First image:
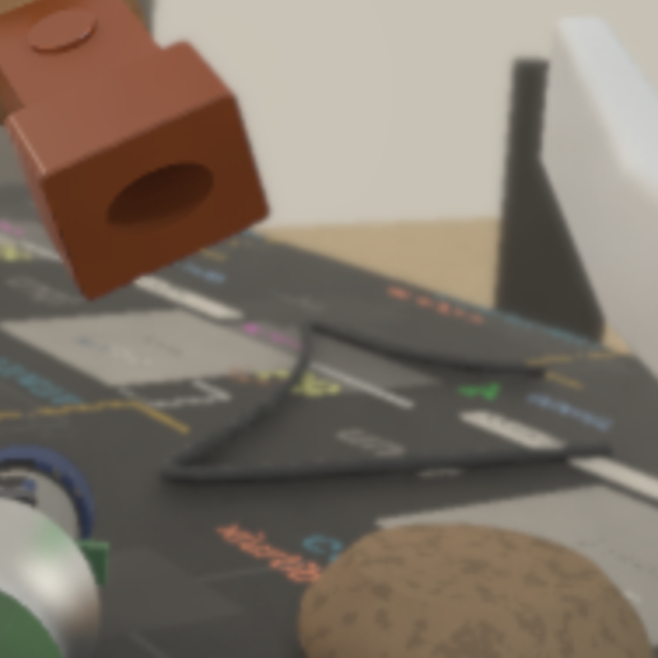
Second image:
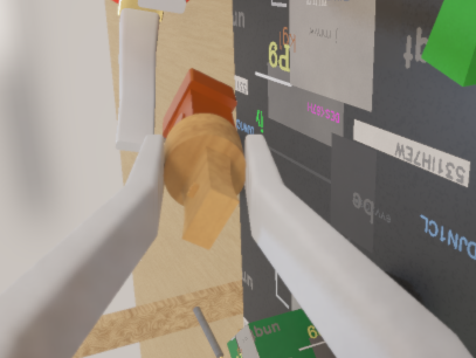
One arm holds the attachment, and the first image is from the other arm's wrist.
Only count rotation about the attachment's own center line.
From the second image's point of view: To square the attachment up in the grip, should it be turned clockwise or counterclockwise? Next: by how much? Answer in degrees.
counterclockwise, 28 deg
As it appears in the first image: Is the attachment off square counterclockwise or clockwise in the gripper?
counterclockwise
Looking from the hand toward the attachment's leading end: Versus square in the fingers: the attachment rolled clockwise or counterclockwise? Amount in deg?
clockwise, 28 deg
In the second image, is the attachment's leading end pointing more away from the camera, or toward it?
away
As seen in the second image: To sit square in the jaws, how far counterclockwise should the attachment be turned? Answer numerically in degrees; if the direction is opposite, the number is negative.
+28
